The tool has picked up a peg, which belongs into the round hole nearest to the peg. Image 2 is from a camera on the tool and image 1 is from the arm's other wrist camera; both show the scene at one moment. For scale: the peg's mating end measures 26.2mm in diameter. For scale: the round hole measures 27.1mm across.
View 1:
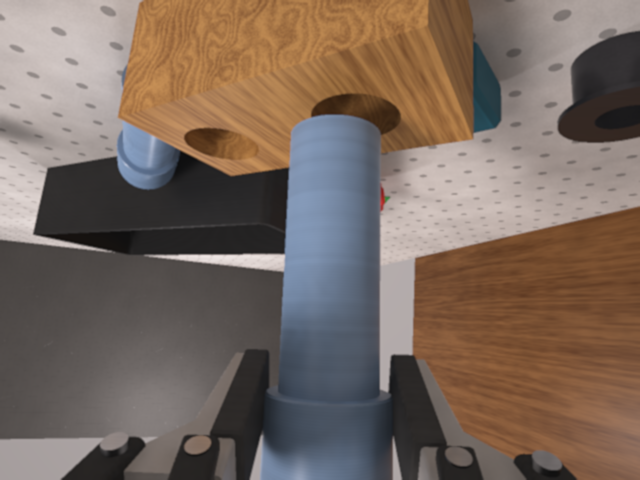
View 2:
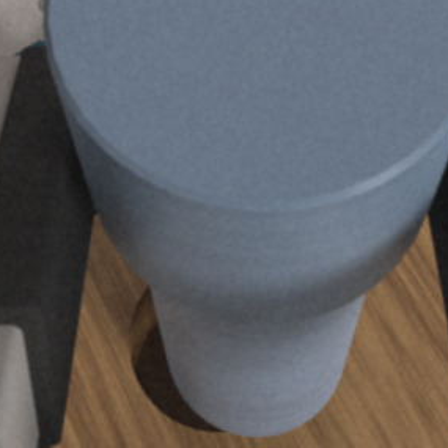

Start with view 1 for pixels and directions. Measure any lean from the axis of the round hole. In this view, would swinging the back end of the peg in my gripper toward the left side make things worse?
No
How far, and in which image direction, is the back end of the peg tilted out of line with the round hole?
2° to the right
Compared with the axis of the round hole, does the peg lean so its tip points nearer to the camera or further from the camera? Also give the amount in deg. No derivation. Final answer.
0°
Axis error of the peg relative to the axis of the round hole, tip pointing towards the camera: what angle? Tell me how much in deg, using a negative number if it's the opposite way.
0
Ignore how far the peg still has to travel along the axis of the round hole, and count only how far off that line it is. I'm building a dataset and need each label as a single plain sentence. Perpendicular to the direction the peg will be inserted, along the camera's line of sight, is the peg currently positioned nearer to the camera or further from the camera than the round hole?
It is positioned nearer to the camera.
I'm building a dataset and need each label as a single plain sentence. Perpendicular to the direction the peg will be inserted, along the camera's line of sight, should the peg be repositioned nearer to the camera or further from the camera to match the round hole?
It should be repositioned further from the camera.
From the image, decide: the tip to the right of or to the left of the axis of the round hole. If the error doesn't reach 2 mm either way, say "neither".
left
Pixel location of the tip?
(335, 137)
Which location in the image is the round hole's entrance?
(355, 118)
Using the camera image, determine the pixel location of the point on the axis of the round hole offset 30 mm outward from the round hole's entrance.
(349, 214)
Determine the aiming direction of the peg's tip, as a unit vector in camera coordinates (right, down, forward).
[0.03, -0.98, 0.20]
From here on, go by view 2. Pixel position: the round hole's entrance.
(217, 338)
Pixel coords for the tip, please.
(255, 342)
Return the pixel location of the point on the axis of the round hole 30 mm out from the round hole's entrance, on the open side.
(221, 280)
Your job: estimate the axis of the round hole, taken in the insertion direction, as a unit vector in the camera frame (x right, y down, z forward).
[-0.02, 0.52, 0.86]
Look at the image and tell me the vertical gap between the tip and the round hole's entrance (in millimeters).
7.6
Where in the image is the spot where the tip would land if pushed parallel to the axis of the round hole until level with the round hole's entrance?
(253, 354)
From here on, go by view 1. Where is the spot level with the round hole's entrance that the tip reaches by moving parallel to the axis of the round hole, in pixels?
(337, 113)
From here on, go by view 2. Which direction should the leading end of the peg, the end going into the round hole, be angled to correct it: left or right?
left
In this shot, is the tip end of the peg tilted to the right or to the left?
It's tilted to the right.
